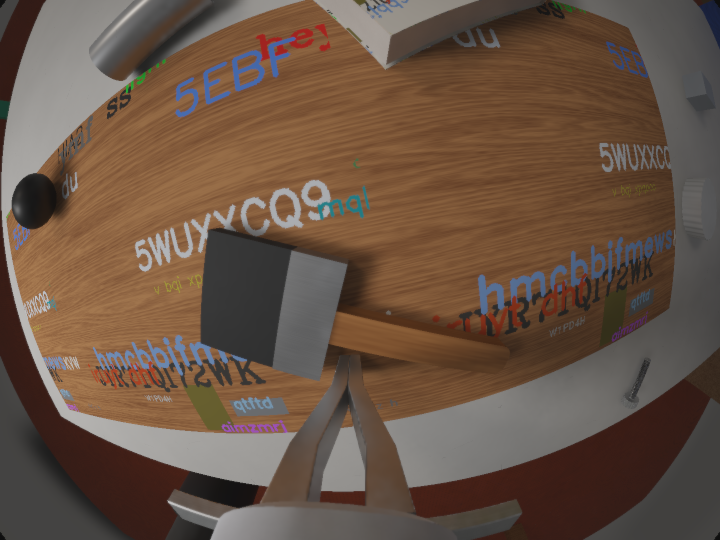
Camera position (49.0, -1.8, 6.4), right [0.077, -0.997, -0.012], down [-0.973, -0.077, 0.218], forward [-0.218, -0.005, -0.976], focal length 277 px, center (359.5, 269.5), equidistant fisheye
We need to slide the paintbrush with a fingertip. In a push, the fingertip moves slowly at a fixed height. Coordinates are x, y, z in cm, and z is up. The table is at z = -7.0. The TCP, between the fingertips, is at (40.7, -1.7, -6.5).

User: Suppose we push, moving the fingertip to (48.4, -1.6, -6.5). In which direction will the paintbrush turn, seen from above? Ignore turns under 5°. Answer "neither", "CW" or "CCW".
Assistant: CCW

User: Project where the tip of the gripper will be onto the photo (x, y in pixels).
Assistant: (359, 220)

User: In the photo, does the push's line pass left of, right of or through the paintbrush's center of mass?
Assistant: Right of it
